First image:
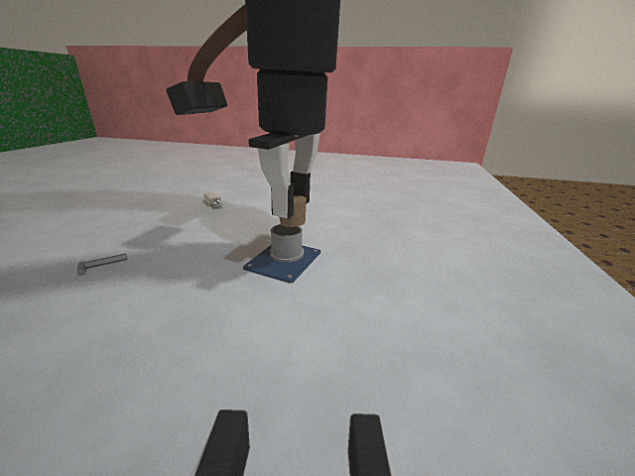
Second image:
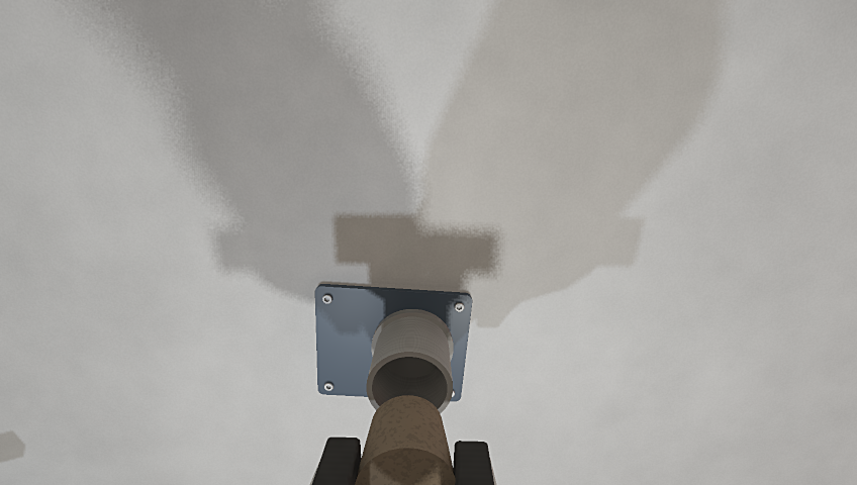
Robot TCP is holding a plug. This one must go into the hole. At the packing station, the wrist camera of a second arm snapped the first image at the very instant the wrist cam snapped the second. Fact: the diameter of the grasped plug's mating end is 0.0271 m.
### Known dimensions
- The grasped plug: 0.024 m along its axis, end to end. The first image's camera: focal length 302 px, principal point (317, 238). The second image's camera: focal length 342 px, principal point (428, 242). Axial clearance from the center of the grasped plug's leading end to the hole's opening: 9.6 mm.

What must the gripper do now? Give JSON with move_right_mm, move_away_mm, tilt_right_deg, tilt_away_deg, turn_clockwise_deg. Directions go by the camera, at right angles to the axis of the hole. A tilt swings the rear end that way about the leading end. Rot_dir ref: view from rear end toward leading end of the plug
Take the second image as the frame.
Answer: {"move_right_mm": 0.0, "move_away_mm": -7.5, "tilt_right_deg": -2, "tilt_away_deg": 4, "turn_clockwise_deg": 0}
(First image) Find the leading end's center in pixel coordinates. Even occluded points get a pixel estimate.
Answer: (292, 222)
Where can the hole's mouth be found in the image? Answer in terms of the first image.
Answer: (286, 229)
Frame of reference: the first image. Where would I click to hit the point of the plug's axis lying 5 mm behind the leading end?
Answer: (292, 217)
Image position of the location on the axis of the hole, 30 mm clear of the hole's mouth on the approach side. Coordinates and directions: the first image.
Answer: (285, 201)
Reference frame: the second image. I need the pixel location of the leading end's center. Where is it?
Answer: (407, 426)
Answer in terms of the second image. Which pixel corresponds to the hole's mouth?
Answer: (409, 389)
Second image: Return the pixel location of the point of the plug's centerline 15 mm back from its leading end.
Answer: (406, 463)
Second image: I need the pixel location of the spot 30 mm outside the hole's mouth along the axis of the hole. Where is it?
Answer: (404, 463)
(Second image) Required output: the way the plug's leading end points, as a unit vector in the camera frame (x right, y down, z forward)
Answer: [-0.05, -0.23, 0.97]
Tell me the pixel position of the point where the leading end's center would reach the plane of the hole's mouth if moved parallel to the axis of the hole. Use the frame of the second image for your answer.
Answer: (408, 405)
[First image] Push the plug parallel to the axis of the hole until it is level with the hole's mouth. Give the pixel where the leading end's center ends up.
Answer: (292, 231)
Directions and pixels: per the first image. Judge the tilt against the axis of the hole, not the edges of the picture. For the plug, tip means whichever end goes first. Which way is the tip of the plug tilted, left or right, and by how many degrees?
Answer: Right, 2 degrees
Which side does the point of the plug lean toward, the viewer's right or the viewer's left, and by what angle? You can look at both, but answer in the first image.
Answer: The viewer's right, 2°
